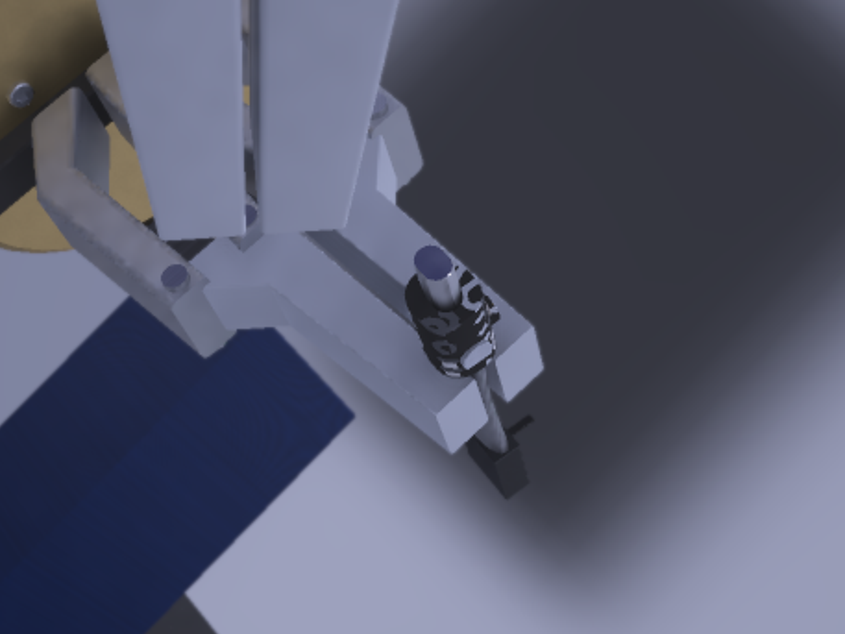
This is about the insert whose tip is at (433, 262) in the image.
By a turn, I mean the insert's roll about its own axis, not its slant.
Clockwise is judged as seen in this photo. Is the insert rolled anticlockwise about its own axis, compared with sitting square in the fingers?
no
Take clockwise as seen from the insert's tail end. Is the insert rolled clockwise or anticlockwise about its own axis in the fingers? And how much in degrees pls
anticlockwise, 8.1°
